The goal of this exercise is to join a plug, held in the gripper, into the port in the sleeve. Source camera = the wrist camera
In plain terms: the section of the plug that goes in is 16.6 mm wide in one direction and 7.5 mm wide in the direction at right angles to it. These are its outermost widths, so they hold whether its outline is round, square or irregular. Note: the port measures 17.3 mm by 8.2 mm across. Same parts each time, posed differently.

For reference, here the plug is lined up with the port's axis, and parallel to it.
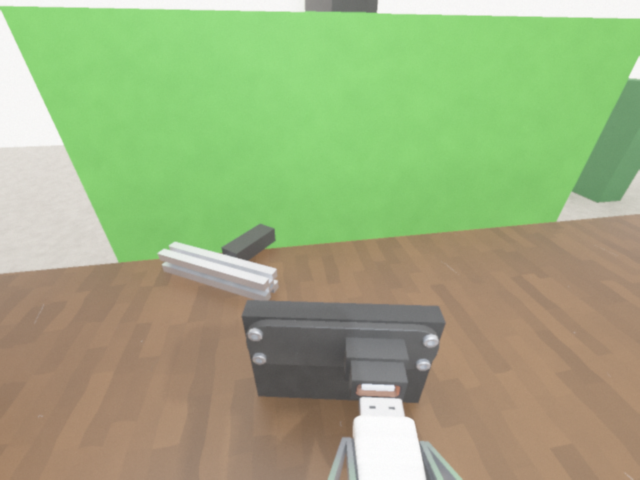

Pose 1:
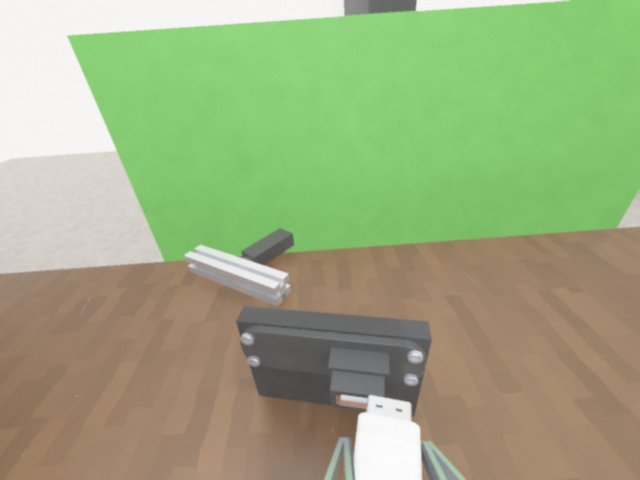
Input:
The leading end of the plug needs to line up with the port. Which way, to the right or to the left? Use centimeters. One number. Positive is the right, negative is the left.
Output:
-1.3
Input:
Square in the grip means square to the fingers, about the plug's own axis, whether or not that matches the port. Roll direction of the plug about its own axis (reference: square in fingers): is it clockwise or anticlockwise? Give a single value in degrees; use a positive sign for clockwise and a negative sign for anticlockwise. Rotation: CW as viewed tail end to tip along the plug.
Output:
-4
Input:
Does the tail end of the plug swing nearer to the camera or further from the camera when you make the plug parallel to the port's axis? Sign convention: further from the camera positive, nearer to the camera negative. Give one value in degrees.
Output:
-1
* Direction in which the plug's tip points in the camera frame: [0.23, -0.56, 0.80]
